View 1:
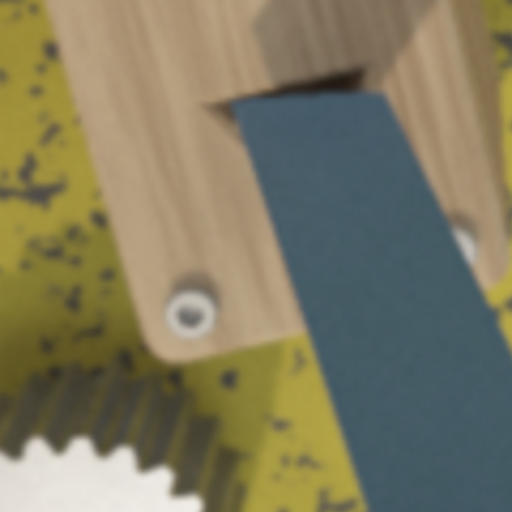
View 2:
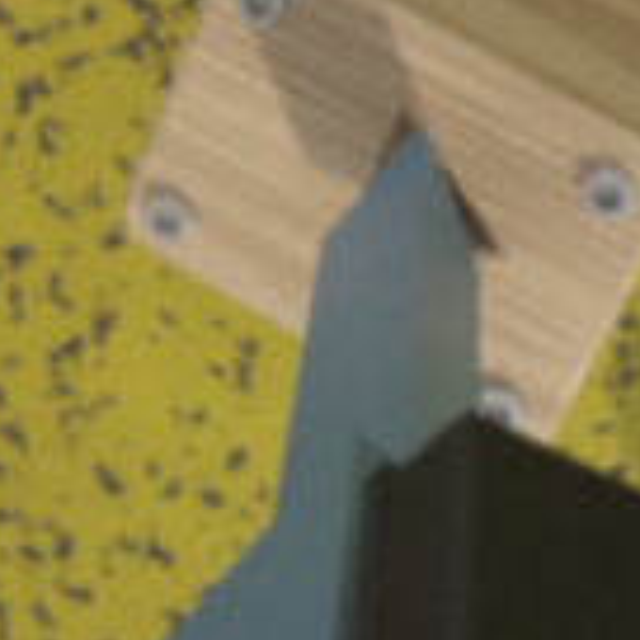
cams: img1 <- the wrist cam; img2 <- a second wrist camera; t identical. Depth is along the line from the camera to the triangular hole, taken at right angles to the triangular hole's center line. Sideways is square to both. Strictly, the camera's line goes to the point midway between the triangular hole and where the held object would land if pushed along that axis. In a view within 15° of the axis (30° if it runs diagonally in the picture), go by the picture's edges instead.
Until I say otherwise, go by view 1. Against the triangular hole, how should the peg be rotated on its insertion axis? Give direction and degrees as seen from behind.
Anticlockwise 17°
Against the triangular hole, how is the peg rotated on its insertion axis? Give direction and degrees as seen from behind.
Clockwise 17°
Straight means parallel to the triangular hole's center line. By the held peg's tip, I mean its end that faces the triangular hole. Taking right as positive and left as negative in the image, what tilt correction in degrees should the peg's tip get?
18°
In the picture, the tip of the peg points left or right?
left
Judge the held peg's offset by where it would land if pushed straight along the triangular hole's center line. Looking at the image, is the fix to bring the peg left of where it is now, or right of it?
The fix is to bring it left.
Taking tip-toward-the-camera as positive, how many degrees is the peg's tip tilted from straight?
7 degrees
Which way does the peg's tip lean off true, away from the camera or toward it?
Toward
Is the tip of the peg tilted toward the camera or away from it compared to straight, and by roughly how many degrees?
Toward the camera, 7°
